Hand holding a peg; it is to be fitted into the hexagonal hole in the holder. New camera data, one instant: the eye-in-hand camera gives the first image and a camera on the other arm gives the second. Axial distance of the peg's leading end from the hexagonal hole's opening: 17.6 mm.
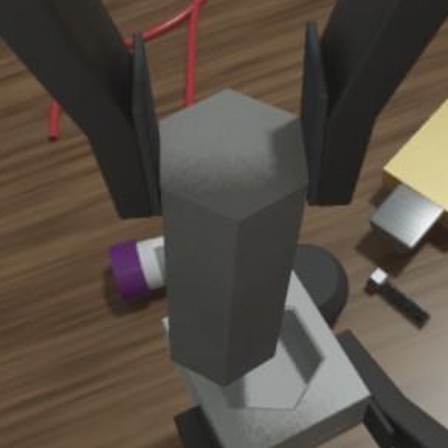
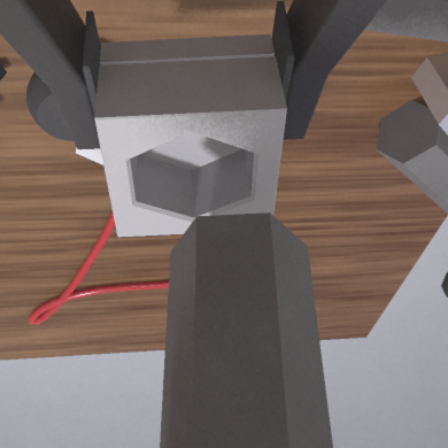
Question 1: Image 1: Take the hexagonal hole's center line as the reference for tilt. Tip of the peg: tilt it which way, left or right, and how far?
4° to the right
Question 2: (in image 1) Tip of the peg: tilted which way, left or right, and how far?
4° to the left
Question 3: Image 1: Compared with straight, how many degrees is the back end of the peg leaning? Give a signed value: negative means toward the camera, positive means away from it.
+2°
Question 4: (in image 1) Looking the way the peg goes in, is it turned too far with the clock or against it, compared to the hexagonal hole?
With it
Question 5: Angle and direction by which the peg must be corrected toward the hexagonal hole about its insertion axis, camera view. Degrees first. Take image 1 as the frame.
24° counterclockwise
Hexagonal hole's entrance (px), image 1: [262, 355]
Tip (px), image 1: [221, 330]
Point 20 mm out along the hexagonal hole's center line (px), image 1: [262, 329]
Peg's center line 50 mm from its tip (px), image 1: [226, 243]
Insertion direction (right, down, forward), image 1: [0.06, 0.57, 0.82]
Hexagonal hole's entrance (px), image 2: [192, 180]
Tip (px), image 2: [237, 248]
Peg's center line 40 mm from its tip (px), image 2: [243, 414]
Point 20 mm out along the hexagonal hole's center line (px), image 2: [196, 245]
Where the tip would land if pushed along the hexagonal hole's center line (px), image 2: [231, 193]
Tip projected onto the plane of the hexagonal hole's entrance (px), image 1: [223, 352]
